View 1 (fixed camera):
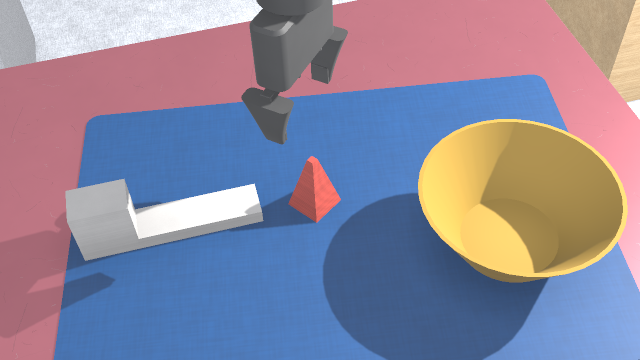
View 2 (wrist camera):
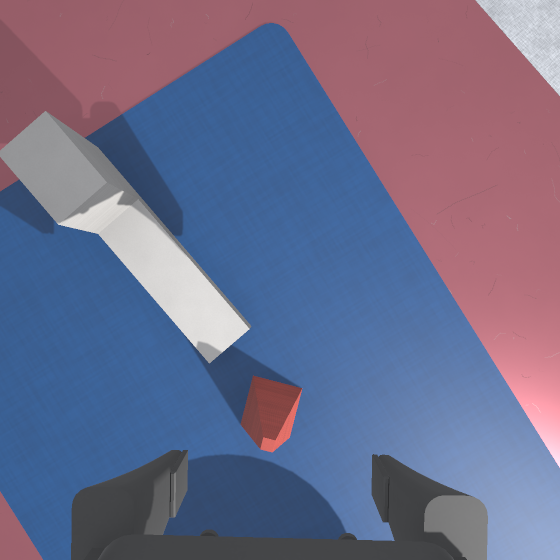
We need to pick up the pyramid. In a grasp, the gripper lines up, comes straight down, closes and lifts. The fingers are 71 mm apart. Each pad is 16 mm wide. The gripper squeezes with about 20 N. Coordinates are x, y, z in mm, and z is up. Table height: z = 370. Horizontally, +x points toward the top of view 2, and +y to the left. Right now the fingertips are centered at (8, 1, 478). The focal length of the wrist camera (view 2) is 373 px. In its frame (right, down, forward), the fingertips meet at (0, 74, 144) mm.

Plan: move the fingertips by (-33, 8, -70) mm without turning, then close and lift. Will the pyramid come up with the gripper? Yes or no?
No

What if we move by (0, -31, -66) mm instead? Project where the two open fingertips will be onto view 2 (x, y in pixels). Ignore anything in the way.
(272, 409) and (398, 411)

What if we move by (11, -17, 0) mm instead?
(232, 441) and (416, 445)
